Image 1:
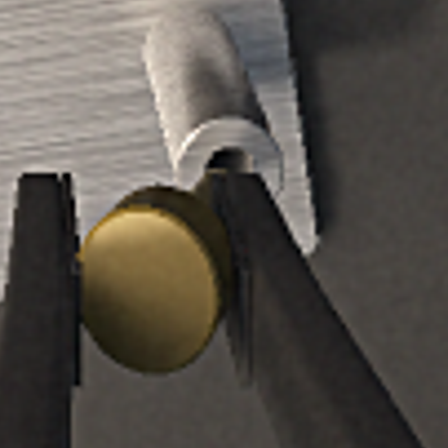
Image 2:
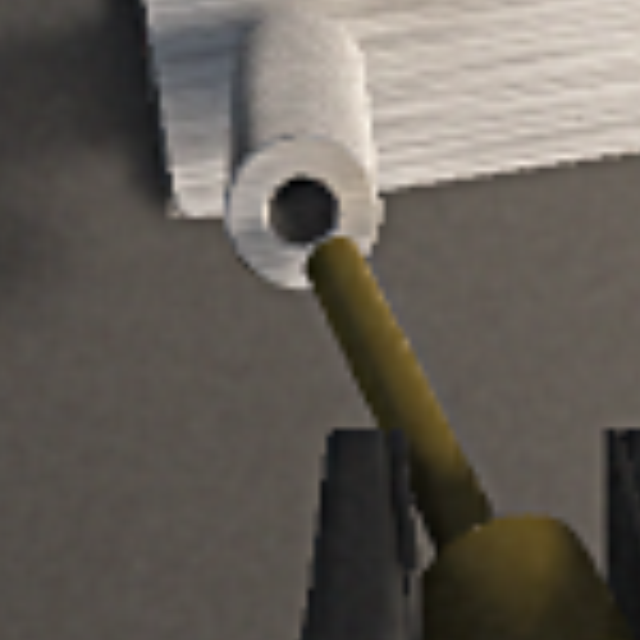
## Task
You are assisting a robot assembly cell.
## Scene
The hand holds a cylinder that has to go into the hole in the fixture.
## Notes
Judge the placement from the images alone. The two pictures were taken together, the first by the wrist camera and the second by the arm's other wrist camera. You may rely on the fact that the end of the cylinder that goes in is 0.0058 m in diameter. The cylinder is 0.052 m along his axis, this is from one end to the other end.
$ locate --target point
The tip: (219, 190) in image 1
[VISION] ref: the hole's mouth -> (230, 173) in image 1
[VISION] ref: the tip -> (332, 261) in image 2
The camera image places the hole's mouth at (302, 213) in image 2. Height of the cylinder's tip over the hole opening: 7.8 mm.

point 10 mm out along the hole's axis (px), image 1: (242, 210)
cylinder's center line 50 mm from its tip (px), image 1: (149, 285)
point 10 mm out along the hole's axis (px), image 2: (303, 255)
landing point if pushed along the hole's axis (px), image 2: (330, 228)
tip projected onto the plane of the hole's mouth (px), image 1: (210, 162)

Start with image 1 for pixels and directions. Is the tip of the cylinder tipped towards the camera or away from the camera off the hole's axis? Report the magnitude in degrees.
away, 21.4 degrees

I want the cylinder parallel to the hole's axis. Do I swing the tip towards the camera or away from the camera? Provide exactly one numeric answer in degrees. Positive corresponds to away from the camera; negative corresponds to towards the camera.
-21.4

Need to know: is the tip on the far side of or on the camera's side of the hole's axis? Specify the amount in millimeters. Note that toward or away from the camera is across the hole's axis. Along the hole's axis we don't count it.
camera's side, 2.4 mm

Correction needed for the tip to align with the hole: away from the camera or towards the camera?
away

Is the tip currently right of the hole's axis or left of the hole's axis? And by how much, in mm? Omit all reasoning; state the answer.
left, 2.3 mm

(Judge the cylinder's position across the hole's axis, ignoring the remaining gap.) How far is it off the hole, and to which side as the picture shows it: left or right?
2.3 mm to the left
